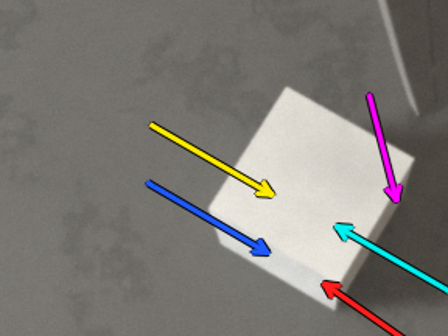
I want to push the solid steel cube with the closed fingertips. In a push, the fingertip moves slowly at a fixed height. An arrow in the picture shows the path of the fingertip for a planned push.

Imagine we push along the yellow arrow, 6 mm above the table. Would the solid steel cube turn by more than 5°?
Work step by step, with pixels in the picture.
The push goes from (151, 125) to (271, 194).
In the picture, it goes mostly right.
The center of mass is at (311, 203). Projected to the push's height, it's at (311, 216).
The push's line passes through the center of mass.
Pushing right, through the center of mass, slides it with almost no turn.
Answer: No
